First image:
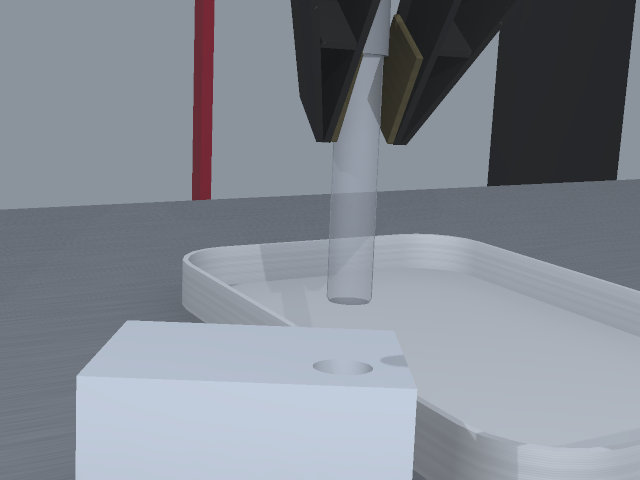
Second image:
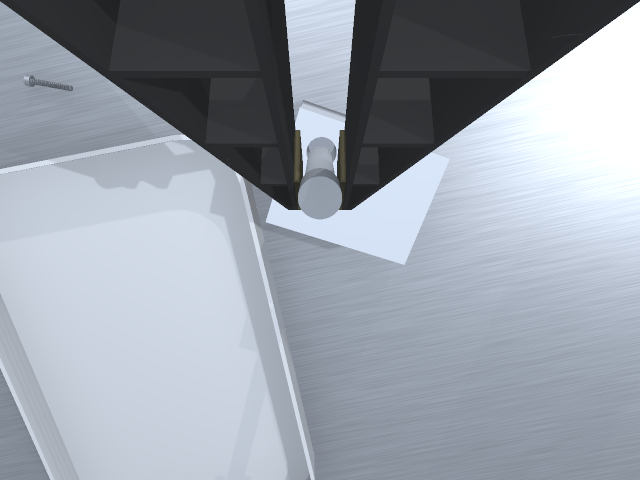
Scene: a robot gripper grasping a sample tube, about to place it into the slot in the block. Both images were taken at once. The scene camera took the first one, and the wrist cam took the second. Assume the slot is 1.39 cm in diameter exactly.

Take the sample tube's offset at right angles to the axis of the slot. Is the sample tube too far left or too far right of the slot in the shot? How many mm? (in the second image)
Left, 0.8 mm

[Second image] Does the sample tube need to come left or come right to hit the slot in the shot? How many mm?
Right, 0.8 mm
